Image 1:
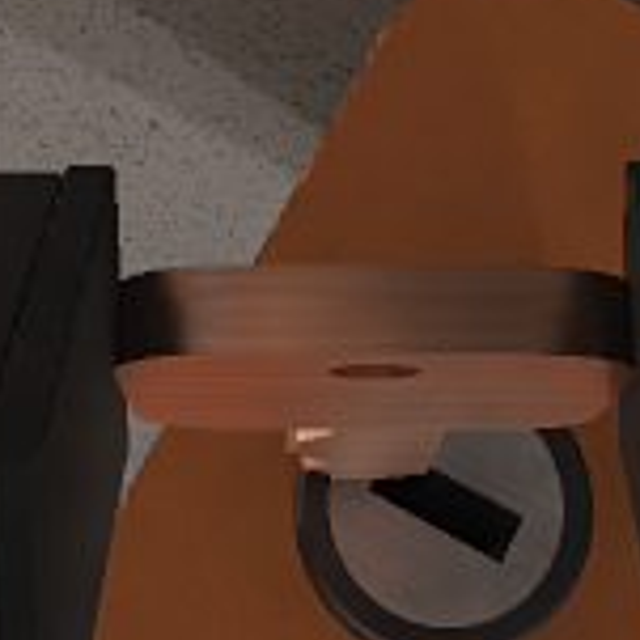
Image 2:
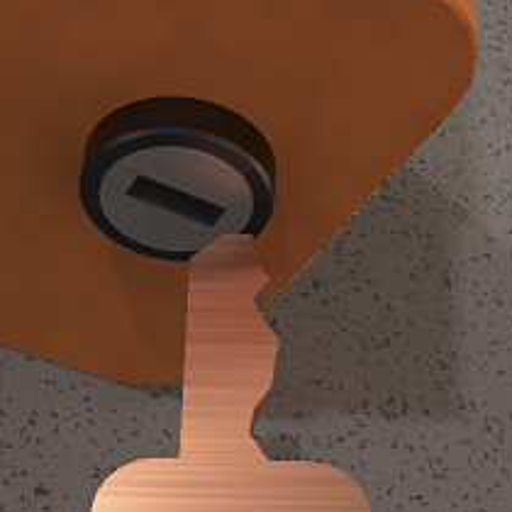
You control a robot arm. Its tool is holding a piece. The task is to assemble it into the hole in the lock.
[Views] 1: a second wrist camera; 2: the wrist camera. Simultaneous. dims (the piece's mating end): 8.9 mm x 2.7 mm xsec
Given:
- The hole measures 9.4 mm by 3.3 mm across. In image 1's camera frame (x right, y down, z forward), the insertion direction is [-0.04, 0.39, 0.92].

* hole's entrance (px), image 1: (446, 504)
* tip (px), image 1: (351, 456)
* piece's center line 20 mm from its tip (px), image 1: (360, 409)
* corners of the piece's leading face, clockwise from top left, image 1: (330, 434), (372, 434), (373, 479), (330, 479)
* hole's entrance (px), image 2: (176, 201)
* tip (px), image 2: (237, 243)
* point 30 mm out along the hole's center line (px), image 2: (147, 471)
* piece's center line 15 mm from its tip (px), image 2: (234, 370)
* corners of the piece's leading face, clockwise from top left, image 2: (224, 234), (251, 234), (251, 253), (224, 253)
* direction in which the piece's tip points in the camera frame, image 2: [0.04, -0.82, 0.57]
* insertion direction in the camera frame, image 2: [0.07, -0.83, 0.55]
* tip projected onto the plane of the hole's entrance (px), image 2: (239, 221)
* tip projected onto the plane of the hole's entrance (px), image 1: (349, 463)
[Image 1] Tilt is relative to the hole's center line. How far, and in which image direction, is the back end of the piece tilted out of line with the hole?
1.9° to the left
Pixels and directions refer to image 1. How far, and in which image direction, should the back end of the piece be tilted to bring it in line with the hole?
1.9° to the right
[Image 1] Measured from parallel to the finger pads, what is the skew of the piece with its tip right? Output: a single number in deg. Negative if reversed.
-1.9
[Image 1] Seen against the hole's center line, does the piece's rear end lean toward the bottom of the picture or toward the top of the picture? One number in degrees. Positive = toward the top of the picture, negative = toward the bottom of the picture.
-1.2
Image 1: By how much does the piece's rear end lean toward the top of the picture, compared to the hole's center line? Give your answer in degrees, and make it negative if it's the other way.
-1.2
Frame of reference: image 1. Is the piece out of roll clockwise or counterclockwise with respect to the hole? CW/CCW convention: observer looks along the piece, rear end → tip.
counterclockwise
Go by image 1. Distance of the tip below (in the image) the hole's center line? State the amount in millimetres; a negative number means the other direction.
-2.5
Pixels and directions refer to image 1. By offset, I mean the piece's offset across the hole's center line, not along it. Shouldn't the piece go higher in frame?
No
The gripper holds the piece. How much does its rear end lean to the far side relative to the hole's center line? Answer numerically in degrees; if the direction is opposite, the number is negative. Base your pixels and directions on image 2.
-1.4
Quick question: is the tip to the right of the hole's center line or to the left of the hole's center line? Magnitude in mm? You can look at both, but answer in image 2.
right, 6.3 mm
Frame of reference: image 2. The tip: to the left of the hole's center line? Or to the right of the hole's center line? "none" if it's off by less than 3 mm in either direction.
right
